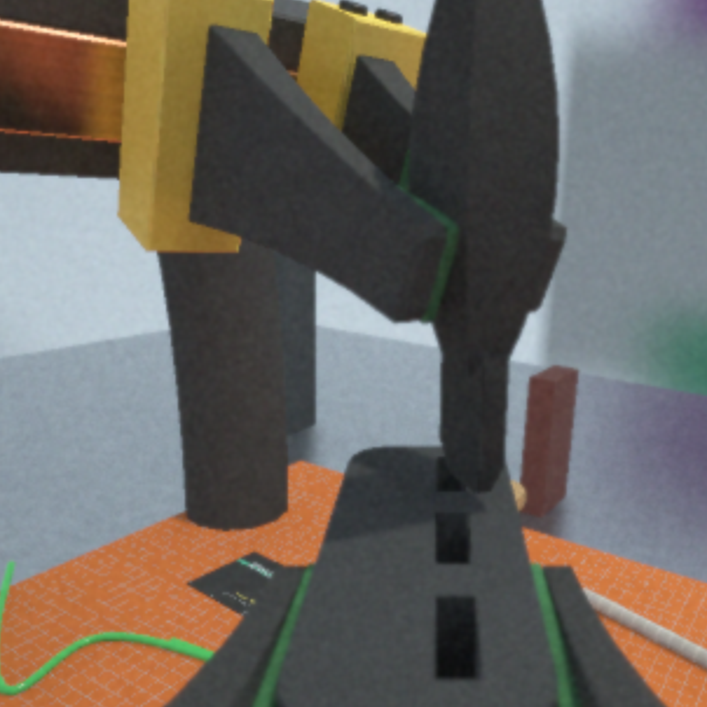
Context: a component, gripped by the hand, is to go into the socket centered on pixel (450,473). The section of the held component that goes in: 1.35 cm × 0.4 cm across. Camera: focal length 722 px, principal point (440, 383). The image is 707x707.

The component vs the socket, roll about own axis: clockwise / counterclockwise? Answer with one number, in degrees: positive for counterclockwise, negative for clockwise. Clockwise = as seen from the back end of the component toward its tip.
24

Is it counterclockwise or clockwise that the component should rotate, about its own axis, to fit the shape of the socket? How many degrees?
Clockwise, 24 degrees

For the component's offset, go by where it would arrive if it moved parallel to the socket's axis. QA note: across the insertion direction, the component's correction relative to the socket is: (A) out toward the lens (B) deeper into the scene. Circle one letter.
B

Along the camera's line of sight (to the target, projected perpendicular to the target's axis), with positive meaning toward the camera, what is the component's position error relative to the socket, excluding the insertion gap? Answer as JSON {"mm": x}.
{"mm": 8}

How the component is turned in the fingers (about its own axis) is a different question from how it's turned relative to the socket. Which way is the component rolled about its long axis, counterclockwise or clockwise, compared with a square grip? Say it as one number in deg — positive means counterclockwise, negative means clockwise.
-15

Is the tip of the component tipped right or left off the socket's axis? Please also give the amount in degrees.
Left, 1 degree

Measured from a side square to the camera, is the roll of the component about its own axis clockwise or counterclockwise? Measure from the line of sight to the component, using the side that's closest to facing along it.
Counterclockwise
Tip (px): (469, 481)
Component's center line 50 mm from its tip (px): (481, 118)
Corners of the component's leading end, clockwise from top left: (448, 471), (464, 469), (491, 491), (475, 494)
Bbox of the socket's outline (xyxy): [436, 456, 466, 491]
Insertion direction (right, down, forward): [0.00, 0.96, 0.27]
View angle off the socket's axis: 67 degrees
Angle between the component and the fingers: 71 degrees
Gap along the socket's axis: 0.002 m
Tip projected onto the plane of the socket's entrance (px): (469, 494)
